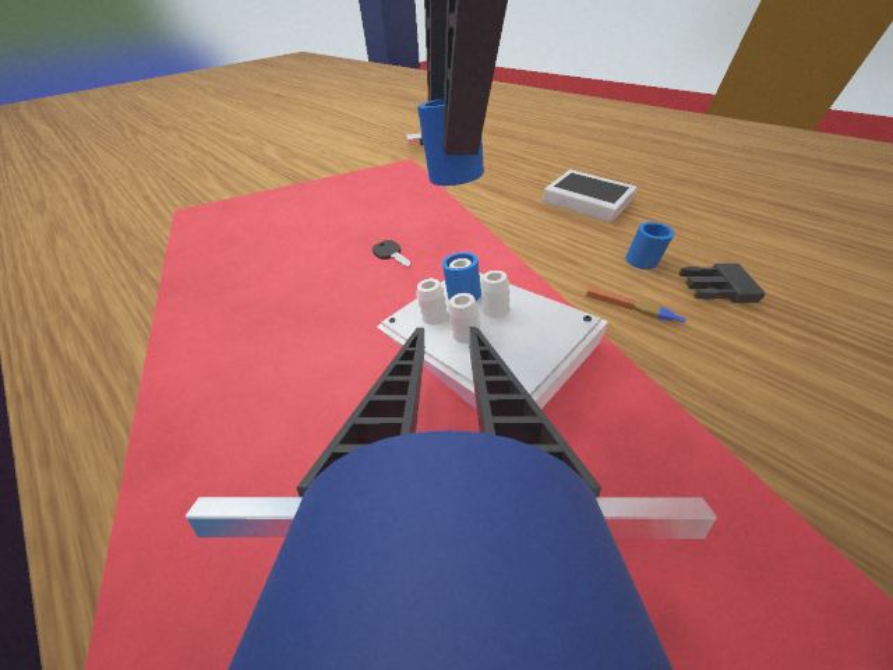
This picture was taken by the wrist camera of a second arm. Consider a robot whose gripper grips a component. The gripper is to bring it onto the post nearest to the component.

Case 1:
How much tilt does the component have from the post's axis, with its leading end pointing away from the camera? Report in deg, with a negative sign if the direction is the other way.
0
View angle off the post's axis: 54°

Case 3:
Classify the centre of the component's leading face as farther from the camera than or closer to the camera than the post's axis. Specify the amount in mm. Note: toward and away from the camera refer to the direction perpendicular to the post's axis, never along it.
Farther, 1 mm
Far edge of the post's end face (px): [461, 293]

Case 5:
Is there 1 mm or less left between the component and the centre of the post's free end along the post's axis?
No
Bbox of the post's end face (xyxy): [449, 293, 474, 307]
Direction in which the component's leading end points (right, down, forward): [0.15, 0.75, 0.65]

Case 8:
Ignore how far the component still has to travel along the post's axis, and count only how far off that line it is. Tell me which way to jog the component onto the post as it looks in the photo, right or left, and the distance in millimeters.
Left, 5 millimeters

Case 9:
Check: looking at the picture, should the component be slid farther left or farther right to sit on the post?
Farther left
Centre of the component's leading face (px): [456, 176]
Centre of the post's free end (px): [462, 300]
